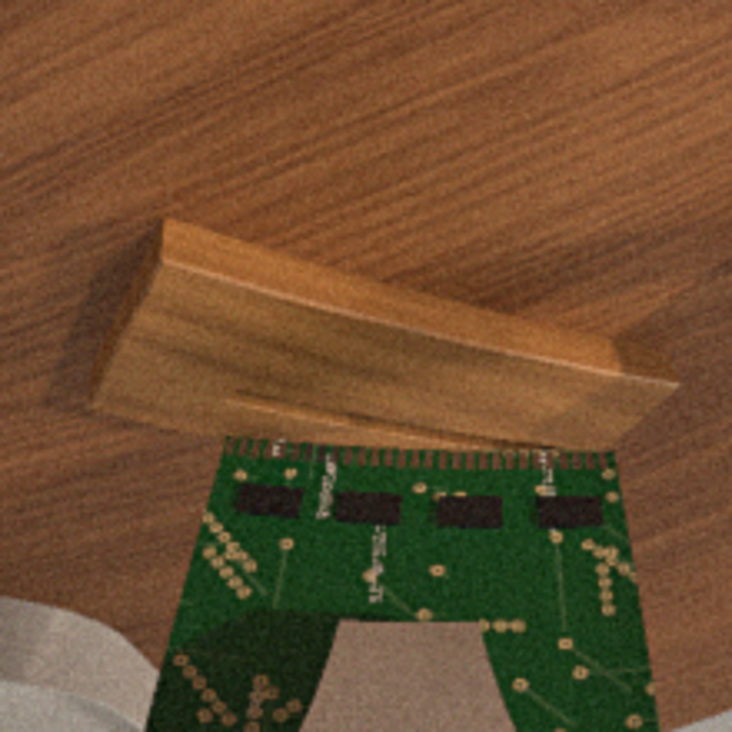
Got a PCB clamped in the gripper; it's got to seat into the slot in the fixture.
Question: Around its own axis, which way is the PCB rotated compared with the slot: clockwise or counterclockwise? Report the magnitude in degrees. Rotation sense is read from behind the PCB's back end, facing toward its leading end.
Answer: counterclockwise, 30°
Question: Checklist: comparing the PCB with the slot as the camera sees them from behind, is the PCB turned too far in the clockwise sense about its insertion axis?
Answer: No
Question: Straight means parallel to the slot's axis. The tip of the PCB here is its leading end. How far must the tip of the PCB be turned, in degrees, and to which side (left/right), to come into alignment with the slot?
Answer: 10 degrees, left
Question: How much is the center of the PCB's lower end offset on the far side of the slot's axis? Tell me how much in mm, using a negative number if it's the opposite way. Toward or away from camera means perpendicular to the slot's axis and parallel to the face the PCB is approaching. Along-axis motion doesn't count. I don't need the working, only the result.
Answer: -3.9
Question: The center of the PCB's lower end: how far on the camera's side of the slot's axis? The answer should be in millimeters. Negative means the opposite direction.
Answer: 3.9
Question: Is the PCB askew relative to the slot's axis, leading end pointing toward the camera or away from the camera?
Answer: away
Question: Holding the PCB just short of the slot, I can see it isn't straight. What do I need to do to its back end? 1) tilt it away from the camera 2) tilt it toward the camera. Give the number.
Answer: 1
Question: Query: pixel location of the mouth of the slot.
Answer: (412, 431)
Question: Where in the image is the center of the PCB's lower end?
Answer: (419, 451)
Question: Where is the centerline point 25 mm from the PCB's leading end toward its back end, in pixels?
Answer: (411, 587)
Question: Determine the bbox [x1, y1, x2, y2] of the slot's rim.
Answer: [228, 389, 563, 458]
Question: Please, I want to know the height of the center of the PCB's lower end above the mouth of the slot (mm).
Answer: 6.0 mm
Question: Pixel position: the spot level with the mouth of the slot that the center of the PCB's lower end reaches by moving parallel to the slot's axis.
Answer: (413, 418)
